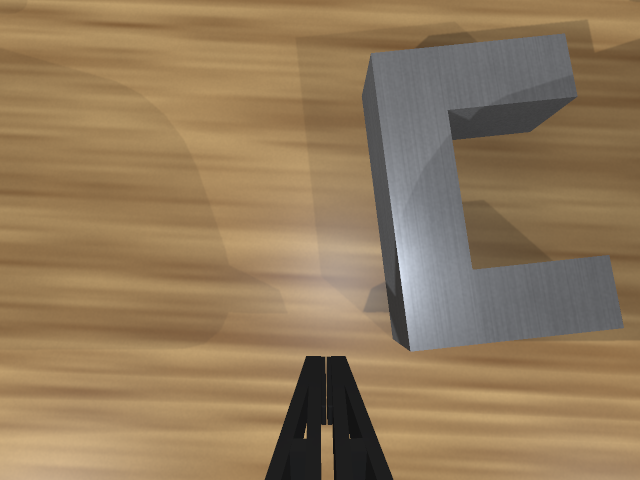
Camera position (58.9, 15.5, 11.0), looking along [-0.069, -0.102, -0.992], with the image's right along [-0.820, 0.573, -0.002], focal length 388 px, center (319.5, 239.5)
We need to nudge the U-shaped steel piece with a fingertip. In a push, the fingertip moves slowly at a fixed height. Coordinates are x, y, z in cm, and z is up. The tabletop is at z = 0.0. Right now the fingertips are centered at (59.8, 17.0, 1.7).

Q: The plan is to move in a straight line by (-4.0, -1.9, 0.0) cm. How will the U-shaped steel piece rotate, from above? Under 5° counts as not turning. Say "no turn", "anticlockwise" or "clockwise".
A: no turn

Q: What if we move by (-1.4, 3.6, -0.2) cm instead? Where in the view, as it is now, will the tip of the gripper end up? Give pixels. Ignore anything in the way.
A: (464, 461)

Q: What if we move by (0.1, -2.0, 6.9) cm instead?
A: (138, 324)

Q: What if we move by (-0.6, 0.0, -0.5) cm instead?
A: (345, 346)
